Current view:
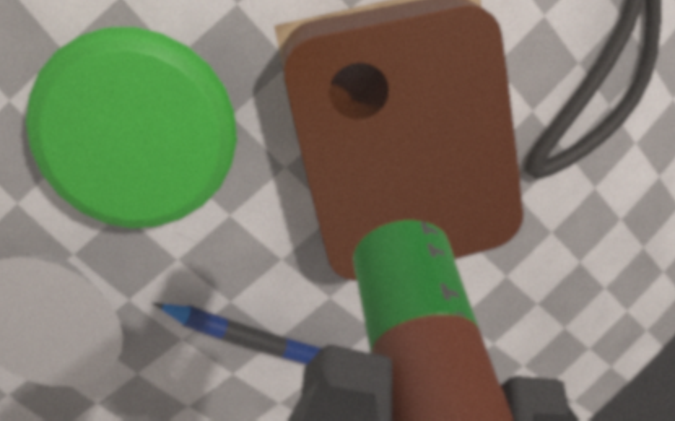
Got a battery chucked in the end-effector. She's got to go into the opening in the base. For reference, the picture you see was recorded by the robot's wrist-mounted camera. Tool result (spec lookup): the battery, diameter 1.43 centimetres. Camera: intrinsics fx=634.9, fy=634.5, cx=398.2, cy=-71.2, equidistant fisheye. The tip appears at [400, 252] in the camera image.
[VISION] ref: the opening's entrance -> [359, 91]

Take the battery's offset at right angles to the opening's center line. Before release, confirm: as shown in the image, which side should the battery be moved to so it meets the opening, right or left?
Right
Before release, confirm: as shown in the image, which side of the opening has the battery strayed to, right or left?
Left
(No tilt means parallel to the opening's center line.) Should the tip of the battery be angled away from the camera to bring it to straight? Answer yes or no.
yes
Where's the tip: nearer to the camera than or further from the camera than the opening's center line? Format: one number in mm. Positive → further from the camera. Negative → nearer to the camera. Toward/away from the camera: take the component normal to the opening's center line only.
0.7
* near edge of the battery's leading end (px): [387, 221]
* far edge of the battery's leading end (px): [413, 280]
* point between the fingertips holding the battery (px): [439, 379]
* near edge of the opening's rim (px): [349, 64]
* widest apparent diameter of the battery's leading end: 96 px
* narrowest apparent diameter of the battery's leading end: 63 px
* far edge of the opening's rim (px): [368, 117]
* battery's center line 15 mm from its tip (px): [421, 329]
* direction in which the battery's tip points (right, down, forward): [-0.18, -0.29, 0.94]
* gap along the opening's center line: 72.2 mm
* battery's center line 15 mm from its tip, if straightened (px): [422, 312]
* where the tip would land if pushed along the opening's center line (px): [348, 97]
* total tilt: 13°
